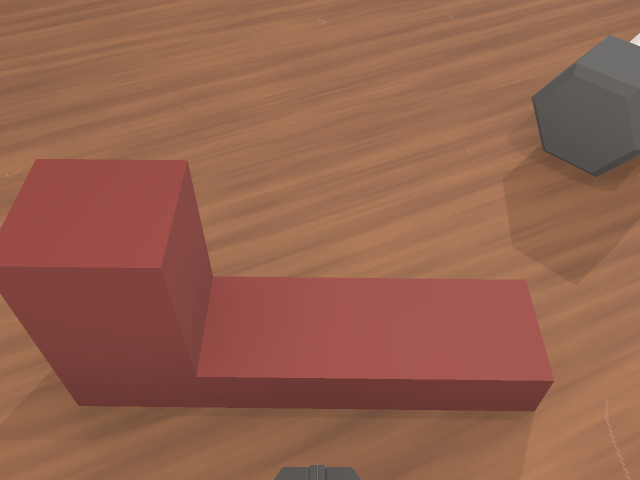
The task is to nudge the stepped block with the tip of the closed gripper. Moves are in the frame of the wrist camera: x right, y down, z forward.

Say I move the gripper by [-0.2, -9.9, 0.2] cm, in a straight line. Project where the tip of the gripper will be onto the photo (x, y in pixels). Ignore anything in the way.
[308, 78]

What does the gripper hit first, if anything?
Nothing
